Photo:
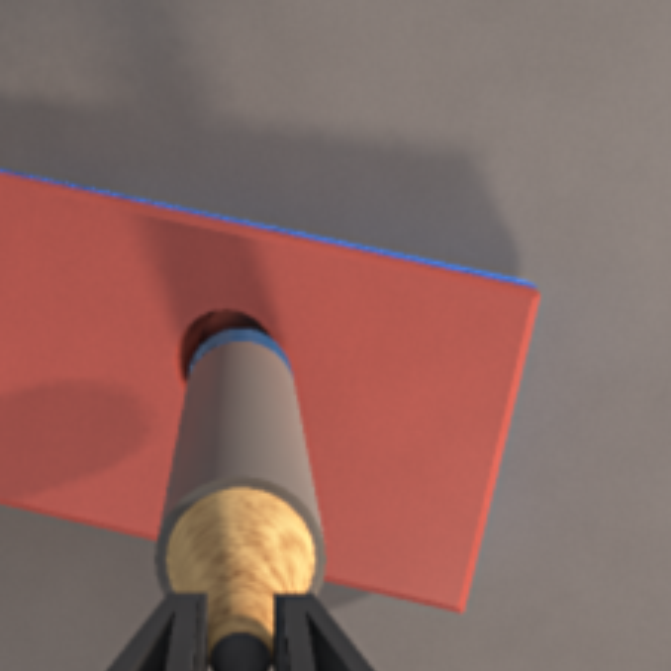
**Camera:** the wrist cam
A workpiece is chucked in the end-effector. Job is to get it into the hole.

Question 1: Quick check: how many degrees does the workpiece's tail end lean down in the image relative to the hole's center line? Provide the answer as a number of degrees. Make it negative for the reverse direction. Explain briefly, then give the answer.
Leading end at (240, 379)
50 mm back along its center line: (240, 442)
If it were straight, that would be at (190, 415)
The difference has a component of 27.4 px down in the image
At about 7.65 px/mm, that's 27.4 / 7.65 = 3.6 mm
Its tail end leans asin(3.6 / 50) = 4° that way, so its leading end points up in the image
Answer: +4
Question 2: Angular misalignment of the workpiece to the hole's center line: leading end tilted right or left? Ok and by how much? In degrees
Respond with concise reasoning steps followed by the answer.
Leading end at (240, 379)
50 mm back along its center line: (240, 442)
If it were straight, that would be at (190, 415)
The difference has a component of 49.4 px right
At about 7.63 px/mm, that's 49.4 / 7.63 = 6.5 mm
Its tail end leans asin(6.5 / 50) = 7° that way, so its leading end points left
Answer: Left, 7°
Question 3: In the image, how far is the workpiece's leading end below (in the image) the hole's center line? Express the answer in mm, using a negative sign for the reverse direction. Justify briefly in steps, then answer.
Leading end at (240, 379), hole at (225, 361)
Gap along the axis ≈ 7.6 mm
Pushed straight in, it lands at (246, 375)
Its miss has a component of 13.1 px down in the image
Scale that way ≈ 6.08 px/mm
Offset = 13.1 / 6.08 = 2.2 mm
Answer: +2.2
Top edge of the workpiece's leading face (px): (240, 334)
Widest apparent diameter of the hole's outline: 105 px
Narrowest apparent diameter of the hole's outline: 103 px
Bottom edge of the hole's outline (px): (225, 414)
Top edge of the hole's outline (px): (225, 309)
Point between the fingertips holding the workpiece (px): (240, 647)
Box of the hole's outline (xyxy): [174, 309, 277, 413]
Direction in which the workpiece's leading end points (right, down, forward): [0.00, -0.22, 0.98]
